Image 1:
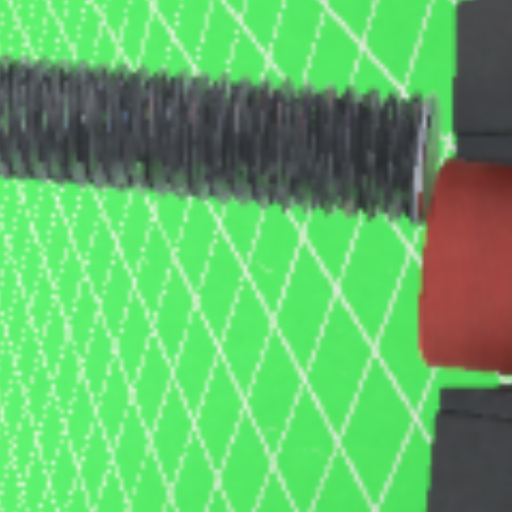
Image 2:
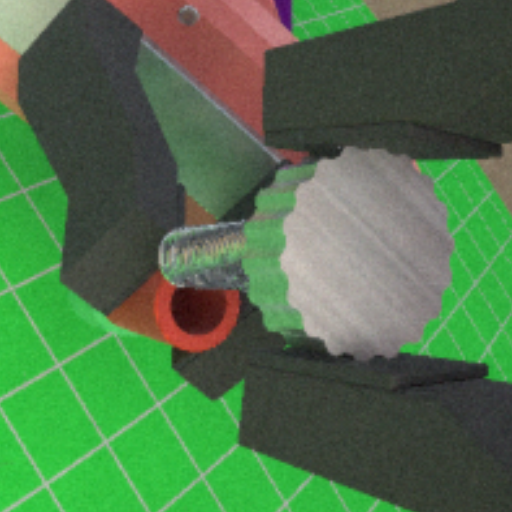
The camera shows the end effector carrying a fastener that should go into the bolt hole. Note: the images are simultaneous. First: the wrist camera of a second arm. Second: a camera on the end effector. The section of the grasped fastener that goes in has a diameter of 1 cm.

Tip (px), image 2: (183, 256)
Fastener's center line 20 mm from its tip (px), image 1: (168, 132)
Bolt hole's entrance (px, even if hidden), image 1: (435, 261)
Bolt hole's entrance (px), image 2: (198, 305)
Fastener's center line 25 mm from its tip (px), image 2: (251, 255)
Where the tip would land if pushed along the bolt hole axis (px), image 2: (183, 256)
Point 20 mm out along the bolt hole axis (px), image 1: (182, 235)
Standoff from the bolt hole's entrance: 0 mm
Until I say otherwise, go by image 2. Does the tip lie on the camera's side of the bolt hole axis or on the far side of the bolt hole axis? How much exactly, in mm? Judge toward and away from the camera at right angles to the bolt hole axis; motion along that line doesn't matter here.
4 mm to the camera's side
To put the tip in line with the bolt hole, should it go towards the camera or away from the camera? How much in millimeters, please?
4 mm away
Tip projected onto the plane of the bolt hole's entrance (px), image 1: (437, 160)
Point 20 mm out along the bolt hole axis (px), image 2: (251, 316)
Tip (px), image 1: (432, 160)
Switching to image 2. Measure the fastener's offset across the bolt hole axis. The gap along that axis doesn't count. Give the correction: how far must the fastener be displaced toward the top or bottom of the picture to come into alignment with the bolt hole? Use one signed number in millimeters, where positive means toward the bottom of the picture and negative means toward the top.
+7 mm
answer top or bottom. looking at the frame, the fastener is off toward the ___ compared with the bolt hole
top
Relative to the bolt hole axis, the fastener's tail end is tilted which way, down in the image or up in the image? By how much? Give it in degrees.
3° up
